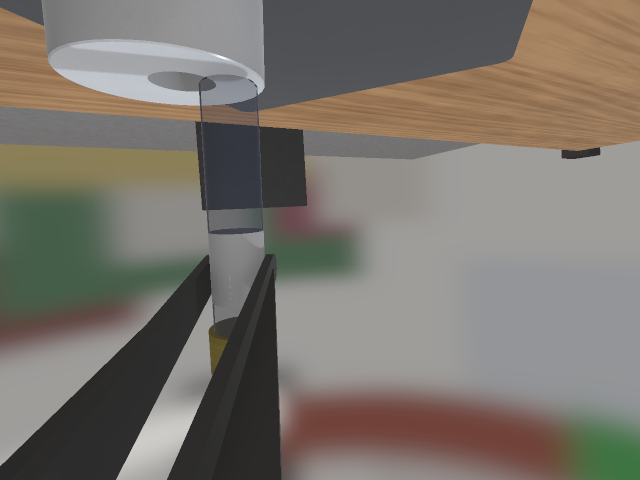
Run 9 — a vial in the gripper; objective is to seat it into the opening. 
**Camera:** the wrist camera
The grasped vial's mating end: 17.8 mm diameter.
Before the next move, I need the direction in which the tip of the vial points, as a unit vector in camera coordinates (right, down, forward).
[-0.02, -0.99, -0.13]
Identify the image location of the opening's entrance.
x=183, y=82
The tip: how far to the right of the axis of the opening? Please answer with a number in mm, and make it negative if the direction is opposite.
14
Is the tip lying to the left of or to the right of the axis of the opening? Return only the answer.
Right
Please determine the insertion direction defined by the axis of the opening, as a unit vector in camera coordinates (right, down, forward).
[0.00, -0.99, -0.13]
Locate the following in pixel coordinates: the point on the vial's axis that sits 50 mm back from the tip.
x=236, y=241
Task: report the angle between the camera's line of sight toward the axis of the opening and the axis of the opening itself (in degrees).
74 degrees
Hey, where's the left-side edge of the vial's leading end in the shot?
x=201, y=81
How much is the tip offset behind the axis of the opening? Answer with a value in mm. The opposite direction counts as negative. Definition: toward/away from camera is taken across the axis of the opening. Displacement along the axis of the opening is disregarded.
-14
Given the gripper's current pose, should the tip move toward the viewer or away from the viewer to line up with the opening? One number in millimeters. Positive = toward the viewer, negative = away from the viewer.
-14
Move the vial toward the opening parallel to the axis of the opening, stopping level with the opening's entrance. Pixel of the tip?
x=228, y=73
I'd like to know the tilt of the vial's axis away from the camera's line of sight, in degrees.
74 degrees
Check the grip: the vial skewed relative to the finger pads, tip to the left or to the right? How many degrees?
0 degrees
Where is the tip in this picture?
x=228, y=83
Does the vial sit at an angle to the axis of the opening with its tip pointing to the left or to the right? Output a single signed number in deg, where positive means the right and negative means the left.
-1
